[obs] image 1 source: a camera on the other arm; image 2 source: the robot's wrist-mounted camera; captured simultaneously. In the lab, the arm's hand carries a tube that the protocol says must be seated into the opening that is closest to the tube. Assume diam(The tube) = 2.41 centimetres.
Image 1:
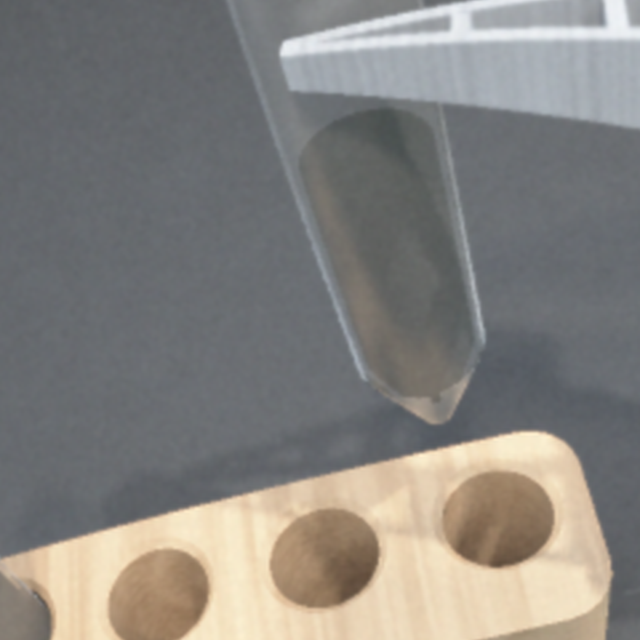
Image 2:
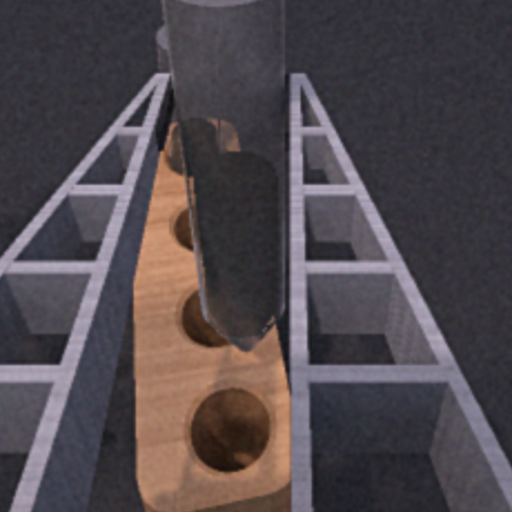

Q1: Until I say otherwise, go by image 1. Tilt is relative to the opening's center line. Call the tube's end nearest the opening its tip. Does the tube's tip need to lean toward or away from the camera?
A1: It needs to lean toward the camera.

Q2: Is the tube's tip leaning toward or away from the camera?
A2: It's leaning away from the camera.

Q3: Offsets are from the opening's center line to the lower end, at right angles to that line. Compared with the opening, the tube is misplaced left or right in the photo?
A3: Left

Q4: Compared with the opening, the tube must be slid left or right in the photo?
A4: Right

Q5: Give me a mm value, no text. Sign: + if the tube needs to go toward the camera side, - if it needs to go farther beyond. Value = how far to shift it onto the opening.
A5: 6.0

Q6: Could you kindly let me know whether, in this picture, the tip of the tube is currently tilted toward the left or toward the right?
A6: The tip is tilted toward the right.

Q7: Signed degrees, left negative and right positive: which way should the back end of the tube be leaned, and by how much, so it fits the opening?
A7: +4°

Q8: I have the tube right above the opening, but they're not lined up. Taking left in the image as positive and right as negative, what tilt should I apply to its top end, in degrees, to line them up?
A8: -4°
